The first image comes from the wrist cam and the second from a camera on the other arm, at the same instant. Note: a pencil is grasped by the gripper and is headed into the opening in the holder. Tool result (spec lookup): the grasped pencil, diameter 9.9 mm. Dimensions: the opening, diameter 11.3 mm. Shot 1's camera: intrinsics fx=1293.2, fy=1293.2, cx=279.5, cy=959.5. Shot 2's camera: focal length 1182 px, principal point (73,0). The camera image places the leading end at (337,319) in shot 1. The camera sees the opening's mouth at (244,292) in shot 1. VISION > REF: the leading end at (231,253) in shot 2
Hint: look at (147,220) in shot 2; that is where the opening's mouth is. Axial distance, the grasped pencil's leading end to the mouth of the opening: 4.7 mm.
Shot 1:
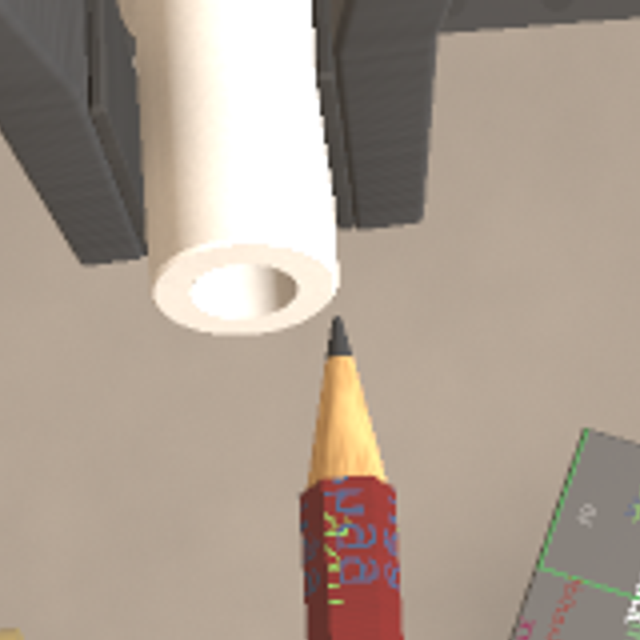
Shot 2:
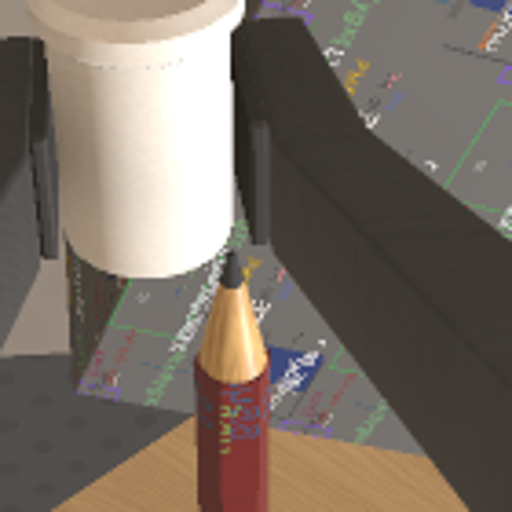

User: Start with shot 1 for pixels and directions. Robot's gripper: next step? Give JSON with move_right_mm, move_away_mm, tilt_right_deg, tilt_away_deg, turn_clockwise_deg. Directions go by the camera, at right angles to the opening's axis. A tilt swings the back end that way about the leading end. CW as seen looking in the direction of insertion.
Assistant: {"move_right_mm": -9.5, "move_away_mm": 2.5, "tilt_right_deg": 0, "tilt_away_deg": 0, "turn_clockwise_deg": 0}
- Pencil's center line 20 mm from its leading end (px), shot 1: (348,514)
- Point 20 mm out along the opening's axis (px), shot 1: (255,483)
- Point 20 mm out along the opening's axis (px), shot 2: (154,338)
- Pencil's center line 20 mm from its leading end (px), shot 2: (232,368)
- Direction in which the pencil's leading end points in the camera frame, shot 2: [-0.08, -0.85, -0.52]
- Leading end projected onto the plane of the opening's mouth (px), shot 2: (231,223)
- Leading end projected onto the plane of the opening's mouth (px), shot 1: (334,273)
